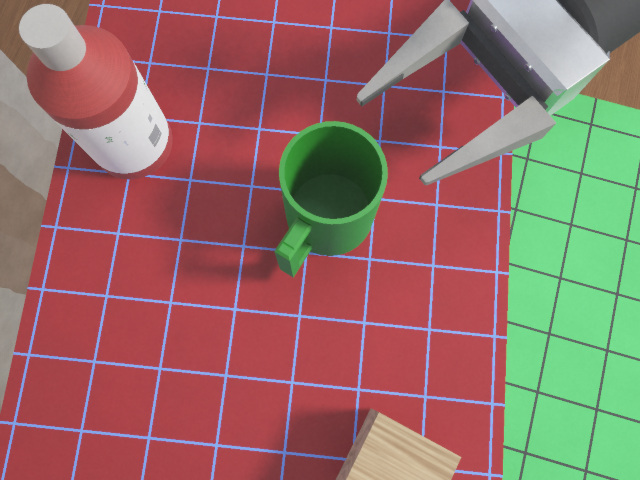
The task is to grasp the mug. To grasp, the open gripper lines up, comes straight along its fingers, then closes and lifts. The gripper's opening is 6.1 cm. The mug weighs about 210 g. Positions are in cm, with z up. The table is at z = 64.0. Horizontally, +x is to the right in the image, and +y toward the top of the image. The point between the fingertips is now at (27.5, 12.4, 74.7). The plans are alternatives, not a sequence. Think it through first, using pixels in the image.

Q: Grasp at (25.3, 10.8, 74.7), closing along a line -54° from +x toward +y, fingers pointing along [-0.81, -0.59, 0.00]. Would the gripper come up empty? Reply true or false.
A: Open fingertips: (328, 127) and (385, 200)
Their height above the table: 10.7 cm
Way in: clear.
Between the pads: nothing. They close 0.5 cm to the side of it.
Answer: true

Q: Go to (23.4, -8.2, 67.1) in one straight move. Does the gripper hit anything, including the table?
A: Path of the gripper's tip: (390, 140) to (325, 461)
Height above the table: 10.7 cm to 3.1 cm
After 1.5 cm, a finger hits the mug at (358, 128).
Answer: Yes.

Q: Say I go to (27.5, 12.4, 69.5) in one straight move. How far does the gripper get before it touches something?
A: Path of the gripper's tip: (390, 140) to (381, 168)
Height above the table: 10.7 cm to 5.5 cm
Nothing is in the way.
Answer: All the way
